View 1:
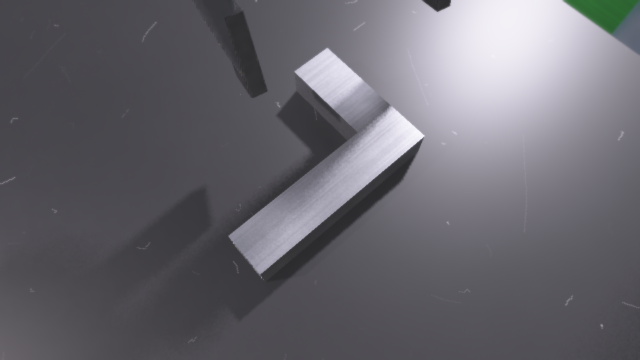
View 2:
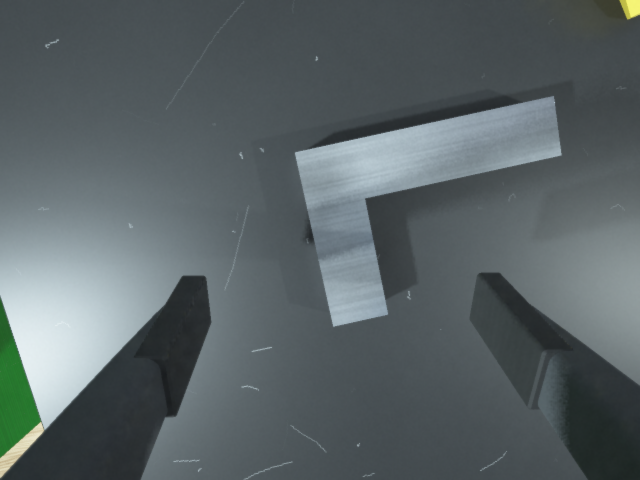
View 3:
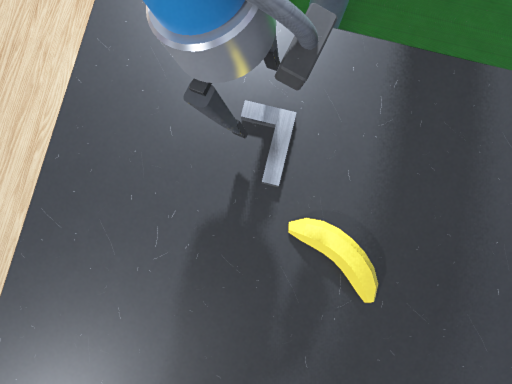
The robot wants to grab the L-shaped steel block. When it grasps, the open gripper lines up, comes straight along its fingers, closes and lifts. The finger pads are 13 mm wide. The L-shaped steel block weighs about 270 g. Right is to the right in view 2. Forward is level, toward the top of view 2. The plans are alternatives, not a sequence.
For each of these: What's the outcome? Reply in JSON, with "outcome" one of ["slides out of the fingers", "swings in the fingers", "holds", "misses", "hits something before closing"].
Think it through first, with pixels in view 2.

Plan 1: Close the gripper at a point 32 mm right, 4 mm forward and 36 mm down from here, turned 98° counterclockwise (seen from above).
Open fingertips: [410, 158] and [431, 354]
Their height above the table: 1 mm
Way in: a finger hits the L-shaped steel block at [452, 148].
Answer: {"outcome": "hits something before closing"}

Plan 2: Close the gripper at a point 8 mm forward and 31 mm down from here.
Open fingertips: [229, 252] and [438, 250]
Their height above the table: 6 mm
Way in: clear.
The fingers overlap it by 10 mm from their tips.
Width at the pads: 21 mm
Once gripped, the pads press on it head-on.
Weight: about 270 g
Center of mass: [398, 189]
The pads can hold that.
Answer: {"outcome": "holds"}

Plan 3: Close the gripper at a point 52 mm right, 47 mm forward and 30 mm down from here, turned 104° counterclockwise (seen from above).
Open fingertips: [466, 28] and [507, 243]
Their height above the table: 7 mm
Way in: clear.
The fingers overlap it by 9 mm from their tips.
Width at the pads: 19 mm
Once gripped, the pads press on it head-on.
Weight: about 270 g
Center of mass: [398, 189]
The pads can hold that.
Answer: {"outcome": "holds"}

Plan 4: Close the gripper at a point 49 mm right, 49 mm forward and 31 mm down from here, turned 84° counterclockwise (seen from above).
Open fingertips: [459, 239] and [493, 20]
Their height above the table: 6 mm
Way in: clear.
The fingers overlap it by 11 mm from their tips.
Width at the pads: 25 mm
Once gripped, the pads press on it head-on.
Weight: about 270 g
Center of mass: [398, 189]
The pads can hold that.
Answer: {"outcome": "holds"}

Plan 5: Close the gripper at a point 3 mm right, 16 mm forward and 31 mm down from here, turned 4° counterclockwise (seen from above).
Open fingertips: [236, 237] and [446, 223]
Their height above the table: 6 mm
Way in: clear.
The fingers overlap it by 11 mm from their tips.
Width at the pads: 21 mm
Once gripped, the pads press on it head-on.
Weight: about 270 g
Center of mass: [398, 189]
The pads can hold that.
Answer: {"outcome": "holds"}

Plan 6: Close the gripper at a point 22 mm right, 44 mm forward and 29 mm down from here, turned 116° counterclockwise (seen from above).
Open fingertips: [354, 44] and [445, 245]
Their height above the table: 8 mm
Way in: clear.
The fingers overlap it by 9 mm from their tips.
Width at the pads: 22 mm
Once gripped, the pads press on it head-on.
Weight: about 270 g
Center of mass: [398, 189]
The pads can hold that.
Answer: {"outcome": "holds"}

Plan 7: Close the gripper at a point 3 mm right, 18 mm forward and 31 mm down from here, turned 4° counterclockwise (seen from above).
Open fingertips: [236, 231] and [446, 216]
Their height above the table: 6 mm
Way in: clear.
The fingers overlap it by 10 mm from their tips.
Width at the pads: 21 mm
Once gripped, the pads press on it head-on.
Weight: about 270 g
Center of mass: [398, 189]
The pads can hold that.
Answer: {"outcome": "holds"}
